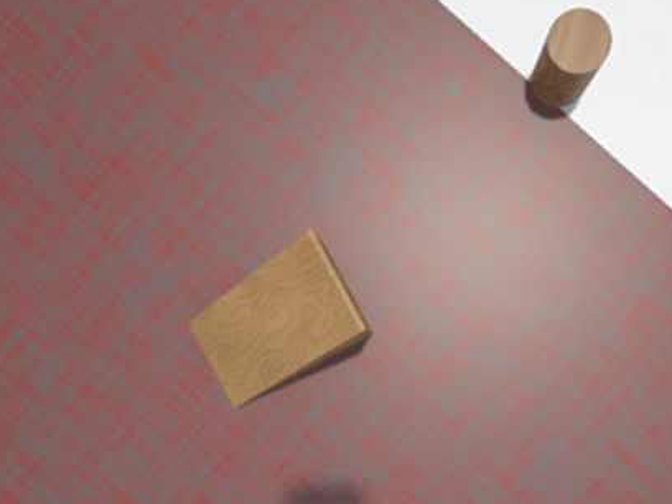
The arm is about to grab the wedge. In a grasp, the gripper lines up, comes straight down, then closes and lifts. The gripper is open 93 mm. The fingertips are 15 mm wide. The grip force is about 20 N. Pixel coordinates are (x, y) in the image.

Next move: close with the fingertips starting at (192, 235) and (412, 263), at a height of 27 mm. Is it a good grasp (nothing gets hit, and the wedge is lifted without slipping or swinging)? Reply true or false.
false
